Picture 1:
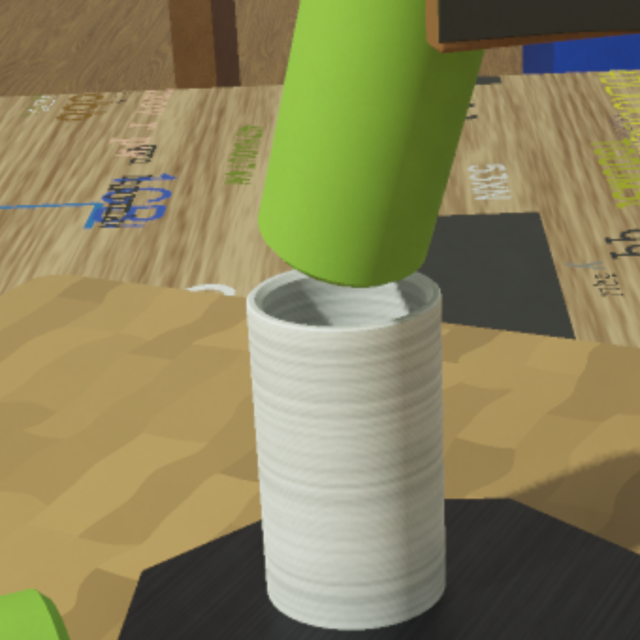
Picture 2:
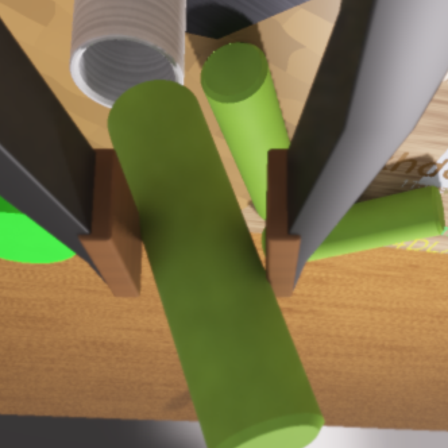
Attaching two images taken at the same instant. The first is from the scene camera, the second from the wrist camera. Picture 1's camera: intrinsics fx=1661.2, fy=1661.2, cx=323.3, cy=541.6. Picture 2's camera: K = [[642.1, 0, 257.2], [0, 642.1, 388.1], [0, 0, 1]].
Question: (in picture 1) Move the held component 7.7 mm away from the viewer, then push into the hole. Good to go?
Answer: No. Tilt the held component's rear end 14° to the left and 16° away from the viewer, pivoting on its leading end. Then make that move, and guide it straight in.
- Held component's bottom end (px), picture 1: (340, 243)
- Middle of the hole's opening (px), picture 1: (343, 294)
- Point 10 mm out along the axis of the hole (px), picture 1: (340, 235)
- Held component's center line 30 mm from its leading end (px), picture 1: (381, 72)
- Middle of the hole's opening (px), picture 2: (127, 77)
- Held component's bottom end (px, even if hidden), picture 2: (153, 115)
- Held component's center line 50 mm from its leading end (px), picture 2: (202, 254)
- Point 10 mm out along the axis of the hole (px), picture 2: (125, 108)
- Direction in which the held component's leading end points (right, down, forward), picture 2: [-0.31, -0.87, 0.37]
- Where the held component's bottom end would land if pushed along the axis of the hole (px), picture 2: (154, 81)
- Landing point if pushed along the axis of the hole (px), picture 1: (343, 310)
